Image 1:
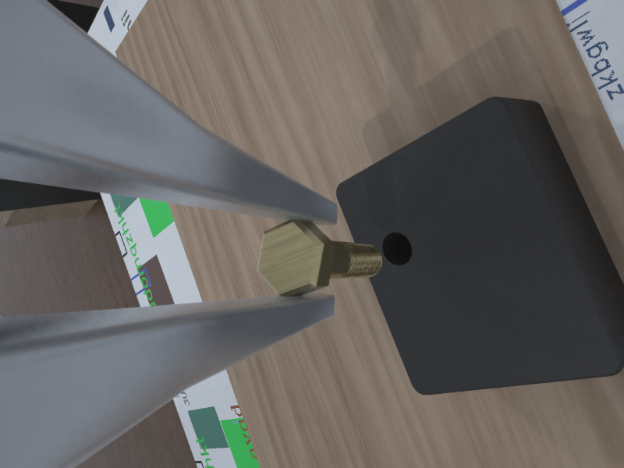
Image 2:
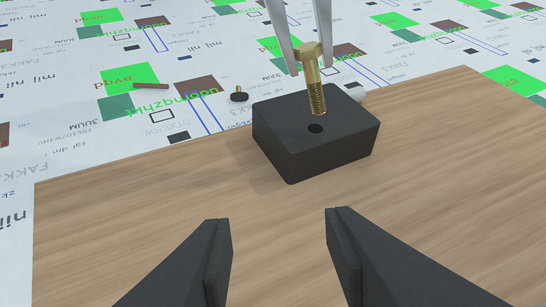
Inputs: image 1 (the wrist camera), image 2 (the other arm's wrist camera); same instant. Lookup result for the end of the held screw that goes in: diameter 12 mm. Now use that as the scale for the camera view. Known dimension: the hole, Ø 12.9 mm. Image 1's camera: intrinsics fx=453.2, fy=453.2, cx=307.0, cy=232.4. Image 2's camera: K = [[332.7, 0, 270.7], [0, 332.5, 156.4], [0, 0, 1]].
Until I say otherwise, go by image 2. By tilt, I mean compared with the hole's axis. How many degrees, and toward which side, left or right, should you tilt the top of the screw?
17 degrees, right
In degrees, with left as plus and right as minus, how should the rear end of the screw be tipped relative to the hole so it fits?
-17°
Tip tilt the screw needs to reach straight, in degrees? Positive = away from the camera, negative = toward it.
+7°
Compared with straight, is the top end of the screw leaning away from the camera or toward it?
Away
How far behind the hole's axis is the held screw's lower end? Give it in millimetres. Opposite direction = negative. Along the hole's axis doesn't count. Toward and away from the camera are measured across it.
-1
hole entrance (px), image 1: (396, 248)
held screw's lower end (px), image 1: (367, 260)
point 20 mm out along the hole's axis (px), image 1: (366, 260)
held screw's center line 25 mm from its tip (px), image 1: (335, 259)
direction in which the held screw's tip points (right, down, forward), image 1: [0.51, 0.07, 0.86]
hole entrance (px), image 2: (315, 128)
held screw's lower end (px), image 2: (319, 112)
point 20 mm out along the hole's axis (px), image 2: (318, 108)
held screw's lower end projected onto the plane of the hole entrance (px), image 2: (316, 129)
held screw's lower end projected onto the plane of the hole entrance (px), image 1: (393, 250)
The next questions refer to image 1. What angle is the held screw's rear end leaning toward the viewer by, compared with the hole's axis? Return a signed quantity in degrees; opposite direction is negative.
+16
